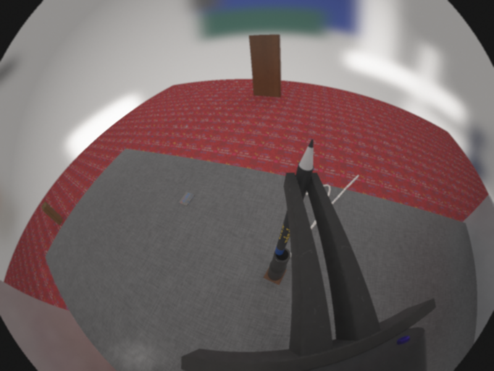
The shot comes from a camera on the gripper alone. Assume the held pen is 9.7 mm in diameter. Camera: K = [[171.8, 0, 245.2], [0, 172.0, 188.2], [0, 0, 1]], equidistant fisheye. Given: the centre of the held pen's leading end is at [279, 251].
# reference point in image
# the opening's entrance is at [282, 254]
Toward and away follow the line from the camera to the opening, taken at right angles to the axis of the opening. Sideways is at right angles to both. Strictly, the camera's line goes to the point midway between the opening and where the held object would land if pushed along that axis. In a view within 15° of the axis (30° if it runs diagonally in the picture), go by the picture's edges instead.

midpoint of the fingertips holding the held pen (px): [299, 178]
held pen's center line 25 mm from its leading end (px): [282, 241]
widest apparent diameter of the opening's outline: 13 px
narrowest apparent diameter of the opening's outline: 12 px
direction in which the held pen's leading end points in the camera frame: [0.02, 0.69, 0.72]
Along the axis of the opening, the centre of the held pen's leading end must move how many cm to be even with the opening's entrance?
Unclear from this far: probably 0.00 to 0.90 cm. A closer look would help.
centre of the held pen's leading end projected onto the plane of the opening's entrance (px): [278, 253]
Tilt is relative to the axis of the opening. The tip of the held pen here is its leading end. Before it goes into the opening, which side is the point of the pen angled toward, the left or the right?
It's angled toward the left.
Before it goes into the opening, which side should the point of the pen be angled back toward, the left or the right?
It should be angled back toward the right.
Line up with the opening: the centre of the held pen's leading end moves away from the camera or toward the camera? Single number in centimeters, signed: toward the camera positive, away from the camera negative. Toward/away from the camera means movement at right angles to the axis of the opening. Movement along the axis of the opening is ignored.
+0.05
